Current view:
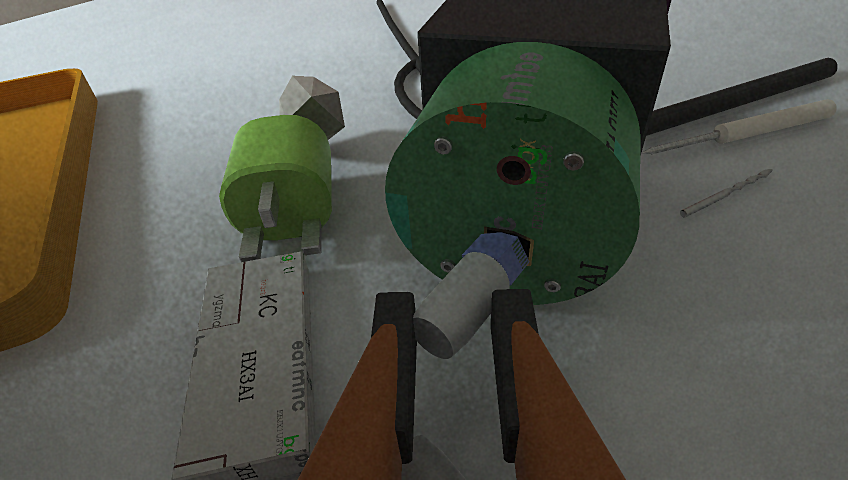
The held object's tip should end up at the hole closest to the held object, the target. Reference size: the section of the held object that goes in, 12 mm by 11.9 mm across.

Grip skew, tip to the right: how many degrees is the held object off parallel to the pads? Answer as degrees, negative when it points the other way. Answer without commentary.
35
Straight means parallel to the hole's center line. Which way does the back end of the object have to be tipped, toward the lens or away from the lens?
Toward the lens
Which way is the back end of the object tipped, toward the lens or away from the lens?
Away from the lens
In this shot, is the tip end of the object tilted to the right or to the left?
It's tilted to the right.
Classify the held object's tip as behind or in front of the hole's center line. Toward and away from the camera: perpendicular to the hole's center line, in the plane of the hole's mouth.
In front
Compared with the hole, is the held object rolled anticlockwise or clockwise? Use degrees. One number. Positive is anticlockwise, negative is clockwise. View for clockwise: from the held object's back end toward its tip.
30
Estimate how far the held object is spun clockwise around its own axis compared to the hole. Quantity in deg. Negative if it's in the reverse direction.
-30
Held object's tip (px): (506, 249)
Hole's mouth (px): (507, 248)
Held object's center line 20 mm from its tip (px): (468, 294)
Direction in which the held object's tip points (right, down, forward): [0.59, -0.57, 0.57]
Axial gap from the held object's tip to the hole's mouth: 4 mm
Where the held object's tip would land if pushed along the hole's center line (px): (509, 241)
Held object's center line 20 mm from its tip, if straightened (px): (491, 302)
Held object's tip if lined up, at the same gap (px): (505, 257)
